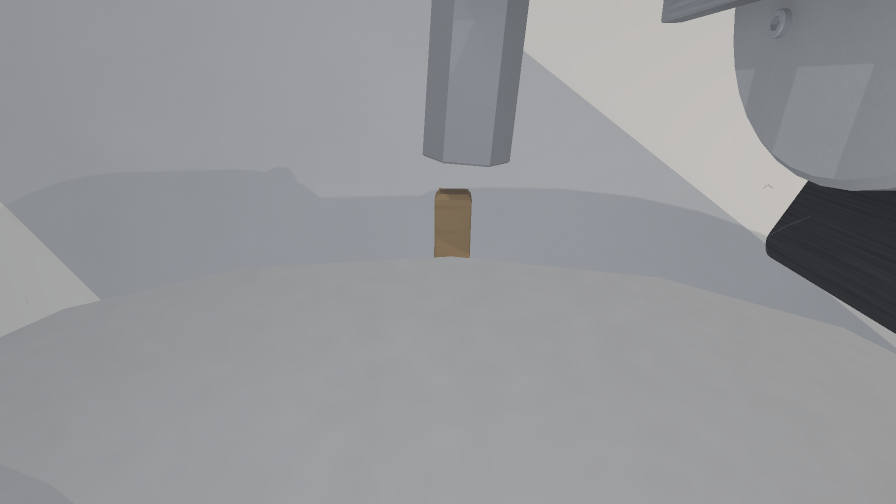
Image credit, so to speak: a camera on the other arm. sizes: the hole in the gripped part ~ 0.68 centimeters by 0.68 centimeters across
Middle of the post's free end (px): [453, 191]
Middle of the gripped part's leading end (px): [465, 159]
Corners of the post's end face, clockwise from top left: [438, 187], [468, 188], [468, 195], [437, 194]
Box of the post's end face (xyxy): [437, 187, 468, 195]
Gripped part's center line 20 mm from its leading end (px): [477, 30]
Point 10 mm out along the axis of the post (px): [454, 132]
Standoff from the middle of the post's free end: 5.7 mm
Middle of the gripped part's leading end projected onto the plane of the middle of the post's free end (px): [464, 192]
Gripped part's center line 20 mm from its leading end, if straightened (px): [470, 29]
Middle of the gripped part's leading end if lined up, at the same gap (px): [454, 158]

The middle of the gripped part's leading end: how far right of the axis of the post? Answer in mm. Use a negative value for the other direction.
2.0

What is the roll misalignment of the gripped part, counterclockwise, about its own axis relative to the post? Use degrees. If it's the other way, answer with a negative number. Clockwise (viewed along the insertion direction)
-1.0

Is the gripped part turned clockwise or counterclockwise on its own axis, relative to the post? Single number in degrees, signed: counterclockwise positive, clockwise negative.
-1.0

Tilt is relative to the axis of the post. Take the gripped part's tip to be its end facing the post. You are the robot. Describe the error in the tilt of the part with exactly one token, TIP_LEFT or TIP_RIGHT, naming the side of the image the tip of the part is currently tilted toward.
TIP_LEFT

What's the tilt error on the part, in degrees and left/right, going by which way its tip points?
3.4° left
